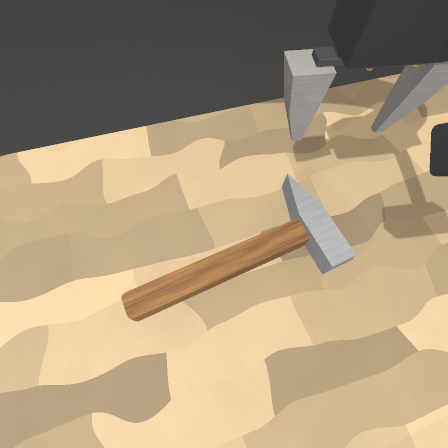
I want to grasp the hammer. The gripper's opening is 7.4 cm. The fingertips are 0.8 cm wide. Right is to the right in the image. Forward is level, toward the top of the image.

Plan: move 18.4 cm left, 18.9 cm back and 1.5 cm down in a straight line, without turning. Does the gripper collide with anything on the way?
No.
